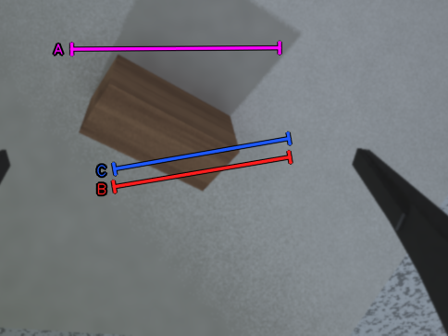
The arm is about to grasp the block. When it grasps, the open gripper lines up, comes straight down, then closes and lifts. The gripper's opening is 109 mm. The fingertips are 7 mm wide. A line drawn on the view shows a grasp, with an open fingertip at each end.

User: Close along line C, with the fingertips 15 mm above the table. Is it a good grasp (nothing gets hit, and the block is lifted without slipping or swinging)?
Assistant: No.
